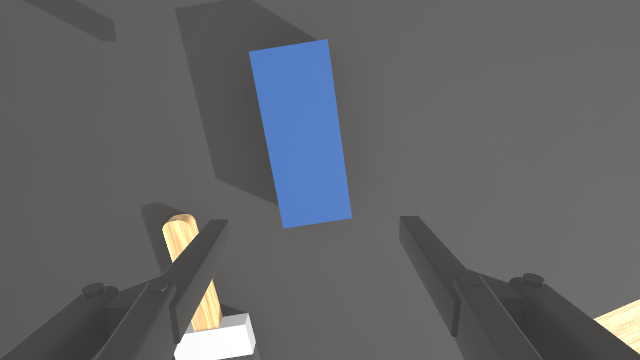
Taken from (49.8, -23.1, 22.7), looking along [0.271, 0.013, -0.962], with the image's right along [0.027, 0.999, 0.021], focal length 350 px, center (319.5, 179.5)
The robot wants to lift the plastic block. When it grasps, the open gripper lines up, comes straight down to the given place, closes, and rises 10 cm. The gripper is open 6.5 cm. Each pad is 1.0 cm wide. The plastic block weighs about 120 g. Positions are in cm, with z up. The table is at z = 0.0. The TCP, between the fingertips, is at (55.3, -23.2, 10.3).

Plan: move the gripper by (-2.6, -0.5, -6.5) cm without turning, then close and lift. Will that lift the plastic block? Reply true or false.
false

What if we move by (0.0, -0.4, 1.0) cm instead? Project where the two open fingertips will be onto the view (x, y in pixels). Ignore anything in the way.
(211, 244) and (395, 240)

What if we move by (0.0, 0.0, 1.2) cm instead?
(221, 245) and (407, 242)

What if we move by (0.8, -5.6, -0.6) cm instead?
(95, 248) and (256, 245)

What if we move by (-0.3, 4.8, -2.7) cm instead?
(347, 198) and (489, 195)

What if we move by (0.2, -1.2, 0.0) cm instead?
(197, 237) and (367, 234)

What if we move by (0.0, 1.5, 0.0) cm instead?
(269, 230) and (438, 227)

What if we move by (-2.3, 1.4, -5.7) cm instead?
(277, 145) and (401, 143)
